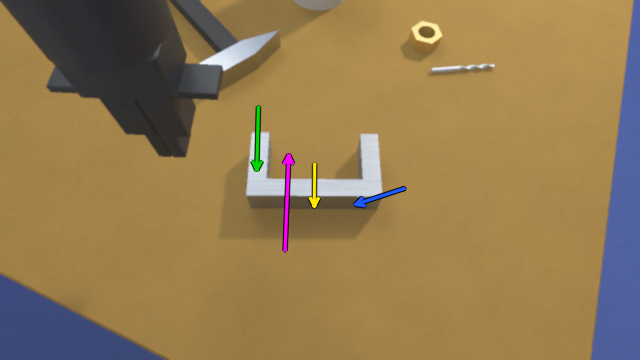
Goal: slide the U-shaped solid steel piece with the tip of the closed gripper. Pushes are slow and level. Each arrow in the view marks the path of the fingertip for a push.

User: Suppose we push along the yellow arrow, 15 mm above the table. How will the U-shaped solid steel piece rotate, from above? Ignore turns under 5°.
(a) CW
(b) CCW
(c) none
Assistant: c
